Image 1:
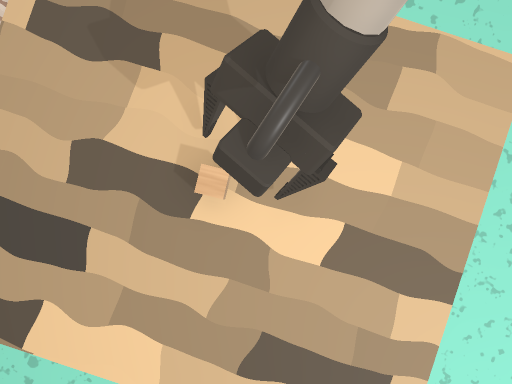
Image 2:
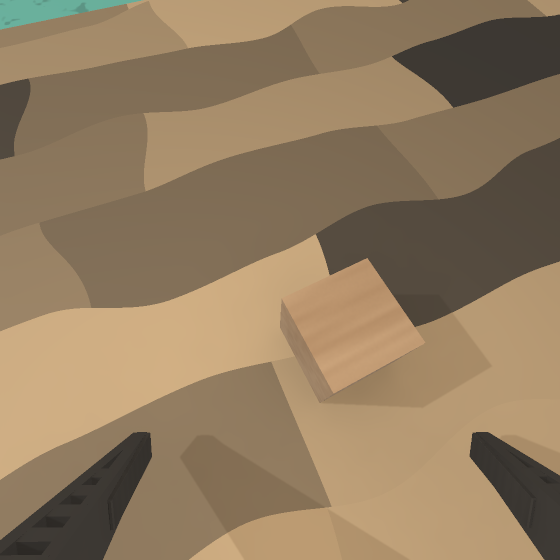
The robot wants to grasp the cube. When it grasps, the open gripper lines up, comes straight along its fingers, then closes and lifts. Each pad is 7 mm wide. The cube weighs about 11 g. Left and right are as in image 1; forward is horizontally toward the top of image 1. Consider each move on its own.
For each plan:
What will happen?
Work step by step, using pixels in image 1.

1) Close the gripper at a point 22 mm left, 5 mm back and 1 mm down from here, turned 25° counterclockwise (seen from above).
Open fingertips: [175, 159] and [260, 183]
Their height above the table: 9 mm
Way in: clear.
The fingers overlap it by 10 mm from their tips.
Width at the pads: 25 mm
Once gripped, the pads press on it head-on.
Weight: about 11 g
Center of mass: [213, 182]
The pads can hold that.
Answer: It's held firmly, and lifts cleanly.

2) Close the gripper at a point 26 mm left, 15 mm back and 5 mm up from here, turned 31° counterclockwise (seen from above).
Open fingertips: [168, 174] and [257, 189]
Their height above the table: 15 mm
Way in: clear.
The fingers overlap it by 16 mm from their tips.
Width at the pads: 26 mm
Once gripped, the pads press on it head-on.
Weight: about 11 g
Center of mass: [213, 182]
The pads can hold that.
Answer: It's held firmly, and lifts cleanly.

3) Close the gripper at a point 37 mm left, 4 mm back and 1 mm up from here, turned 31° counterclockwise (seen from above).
Open fingertips: [157, 162] and [245, 177]
Their height above the table: 11 mm
Way in: clear.
The fingers overlap it by 13 mm from their tips.
Width at the pads: 26 mm
Once gripped, the pads press on it about 5° from head-on.
Weight: about 11 g
Center of mass: [213, 182]
The pads can hold that.
Answer: It's held firmly, and lifts cleanly.
